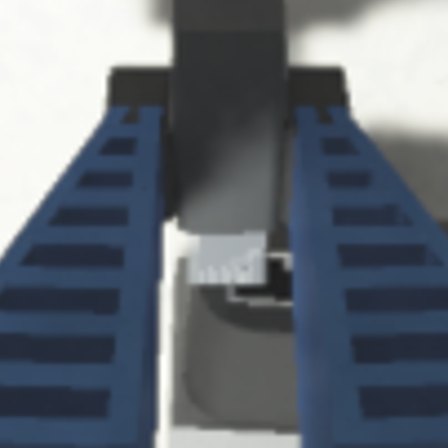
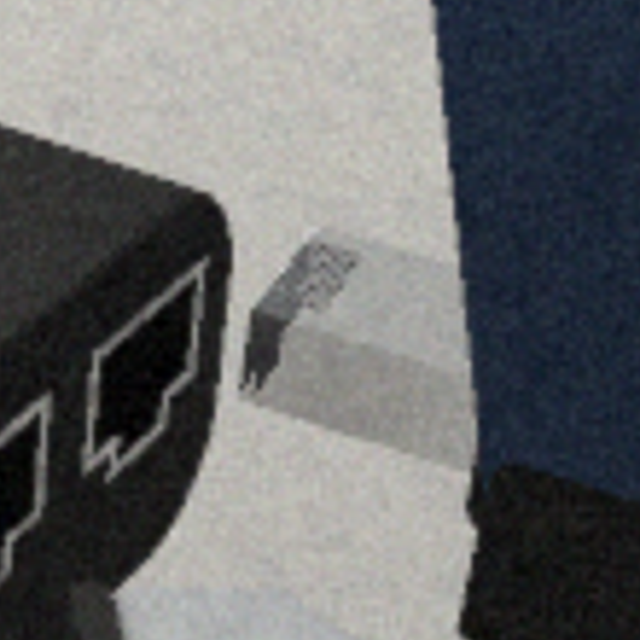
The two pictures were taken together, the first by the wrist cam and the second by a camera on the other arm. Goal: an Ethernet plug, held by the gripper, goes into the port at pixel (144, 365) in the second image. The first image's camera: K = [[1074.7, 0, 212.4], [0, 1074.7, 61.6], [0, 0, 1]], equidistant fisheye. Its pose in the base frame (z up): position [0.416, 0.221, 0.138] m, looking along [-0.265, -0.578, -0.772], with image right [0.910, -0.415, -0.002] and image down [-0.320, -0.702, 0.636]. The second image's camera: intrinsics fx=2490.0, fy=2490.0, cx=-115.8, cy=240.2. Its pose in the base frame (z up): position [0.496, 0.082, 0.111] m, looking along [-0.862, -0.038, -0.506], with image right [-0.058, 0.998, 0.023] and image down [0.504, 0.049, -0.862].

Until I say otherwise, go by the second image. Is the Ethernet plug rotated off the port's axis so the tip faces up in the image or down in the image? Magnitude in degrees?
down, 2.7°

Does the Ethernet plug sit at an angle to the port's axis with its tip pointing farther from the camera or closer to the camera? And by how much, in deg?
closer, 6.5°

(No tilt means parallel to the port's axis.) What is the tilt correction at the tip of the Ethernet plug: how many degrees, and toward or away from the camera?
6.5° away from the camera

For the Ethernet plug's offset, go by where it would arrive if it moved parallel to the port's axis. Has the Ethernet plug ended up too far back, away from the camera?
Yes

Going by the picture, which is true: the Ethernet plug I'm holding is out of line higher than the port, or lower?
higher

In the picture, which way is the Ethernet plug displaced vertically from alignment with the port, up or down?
Up
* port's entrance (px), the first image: (269, 283)
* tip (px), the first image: (225, 269)
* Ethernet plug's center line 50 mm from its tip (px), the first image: (228, 9)
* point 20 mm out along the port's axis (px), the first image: (290, 200)
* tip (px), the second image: (276, 310)
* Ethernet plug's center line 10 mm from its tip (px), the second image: (431, 357)
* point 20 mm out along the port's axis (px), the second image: (448, 479)
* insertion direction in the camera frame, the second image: [-0.82, -0.30, 0.48]
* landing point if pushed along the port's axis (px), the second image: (208, 286)
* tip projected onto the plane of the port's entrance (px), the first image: (221, 288)

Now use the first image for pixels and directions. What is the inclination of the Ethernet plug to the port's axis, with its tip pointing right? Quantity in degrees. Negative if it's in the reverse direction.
7.1

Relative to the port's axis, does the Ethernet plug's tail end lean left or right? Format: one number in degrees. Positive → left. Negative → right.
7.1
